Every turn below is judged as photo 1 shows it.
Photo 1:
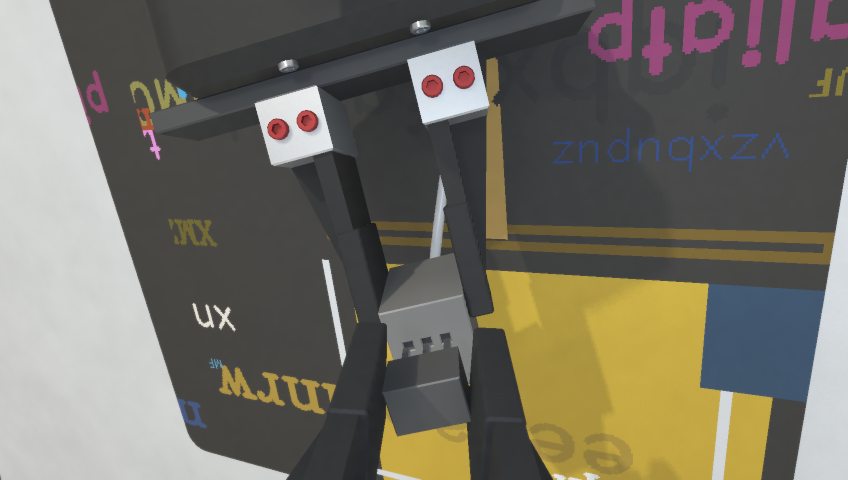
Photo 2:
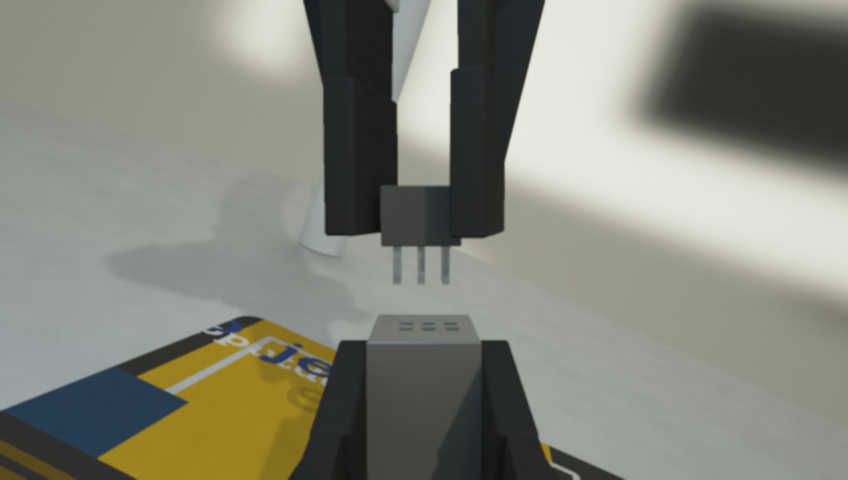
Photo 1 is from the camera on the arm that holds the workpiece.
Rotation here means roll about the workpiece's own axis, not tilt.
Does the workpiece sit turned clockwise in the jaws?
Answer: No

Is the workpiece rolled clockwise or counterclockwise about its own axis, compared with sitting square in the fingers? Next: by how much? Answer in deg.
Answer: Counterclockwise, 17°
